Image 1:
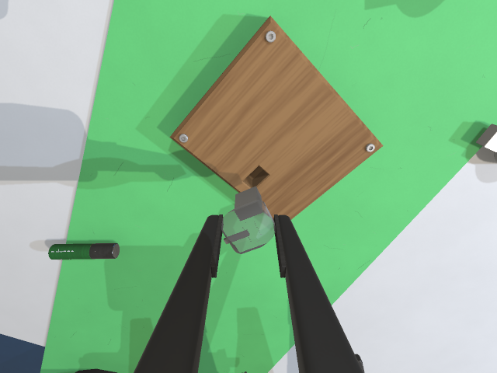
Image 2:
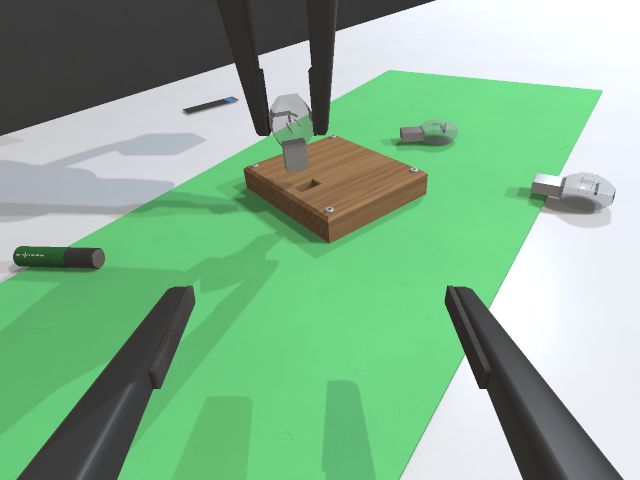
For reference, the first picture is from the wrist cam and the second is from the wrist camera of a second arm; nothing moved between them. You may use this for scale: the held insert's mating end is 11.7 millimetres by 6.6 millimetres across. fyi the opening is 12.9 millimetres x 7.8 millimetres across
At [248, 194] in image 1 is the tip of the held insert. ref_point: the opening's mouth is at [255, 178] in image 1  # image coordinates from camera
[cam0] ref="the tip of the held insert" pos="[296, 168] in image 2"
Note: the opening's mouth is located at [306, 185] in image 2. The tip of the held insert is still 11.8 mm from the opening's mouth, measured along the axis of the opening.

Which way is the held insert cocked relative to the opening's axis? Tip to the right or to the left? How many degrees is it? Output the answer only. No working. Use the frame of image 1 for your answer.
0°

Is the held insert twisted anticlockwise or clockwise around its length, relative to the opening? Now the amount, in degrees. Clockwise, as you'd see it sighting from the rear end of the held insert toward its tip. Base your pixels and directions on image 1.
Clockwise, 22°

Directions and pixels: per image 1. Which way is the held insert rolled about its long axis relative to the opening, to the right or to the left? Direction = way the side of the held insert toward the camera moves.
Right

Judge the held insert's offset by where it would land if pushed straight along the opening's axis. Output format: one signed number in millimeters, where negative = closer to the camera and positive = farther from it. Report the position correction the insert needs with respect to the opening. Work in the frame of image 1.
-3.5

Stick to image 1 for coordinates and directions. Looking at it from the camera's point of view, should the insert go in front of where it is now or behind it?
front

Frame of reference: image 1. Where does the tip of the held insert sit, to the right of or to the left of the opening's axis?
Left

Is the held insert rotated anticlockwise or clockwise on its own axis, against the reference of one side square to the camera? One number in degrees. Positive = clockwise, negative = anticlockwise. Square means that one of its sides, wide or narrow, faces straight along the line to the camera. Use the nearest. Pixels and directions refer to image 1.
-25

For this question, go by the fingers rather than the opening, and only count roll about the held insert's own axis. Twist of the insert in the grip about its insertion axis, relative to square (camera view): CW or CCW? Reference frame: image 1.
CCW

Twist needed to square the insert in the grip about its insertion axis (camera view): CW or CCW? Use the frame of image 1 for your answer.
CW
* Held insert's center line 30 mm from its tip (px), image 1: [248, 231]
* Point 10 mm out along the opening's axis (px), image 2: [305, 168]
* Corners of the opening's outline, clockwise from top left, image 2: [293, 186], [311, 179], [320, 183], [301, 191]
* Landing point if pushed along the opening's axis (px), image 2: [298, 188]
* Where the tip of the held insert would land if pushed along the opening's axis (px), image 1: [248, 184]
